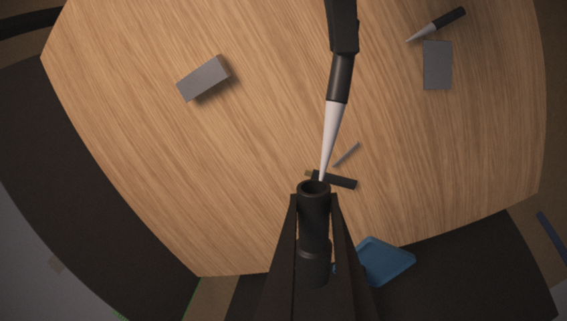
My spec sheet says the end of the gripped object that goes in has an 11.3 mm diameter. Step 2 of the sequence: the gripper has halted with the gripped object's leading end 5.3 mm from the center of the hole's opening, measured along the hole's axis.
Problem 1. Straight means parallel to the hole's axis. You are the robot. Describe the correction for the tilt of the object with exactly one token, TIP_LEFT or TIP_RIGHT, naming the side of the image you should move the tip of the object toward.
TIP_RIGHT
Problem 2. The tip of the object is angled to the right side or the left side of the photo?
It is angled to the left side.
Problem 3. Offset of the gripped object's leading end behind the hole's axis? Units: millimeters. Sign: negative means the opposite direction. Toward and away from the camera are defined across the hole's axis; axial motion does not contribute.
-2
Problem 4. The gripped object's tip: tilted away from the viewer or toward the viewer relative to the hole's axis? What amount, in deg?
Toward, 16°
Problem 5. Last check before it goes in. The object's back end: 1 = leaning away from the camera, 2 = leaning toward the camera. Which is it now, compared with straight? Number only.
1
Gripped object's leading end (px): (320,180)
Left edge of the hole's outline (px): (300,187)
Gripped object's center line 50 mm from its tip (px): (338,92)
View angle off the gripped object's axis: 77°
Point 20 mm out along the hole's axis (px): (313,155)
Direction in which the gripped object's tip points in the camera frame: [-0.17, 0.97, 0.18]
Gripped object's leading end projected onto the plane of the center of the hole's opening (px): (320,188)
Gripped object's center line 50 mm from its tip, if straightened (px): (319,91)
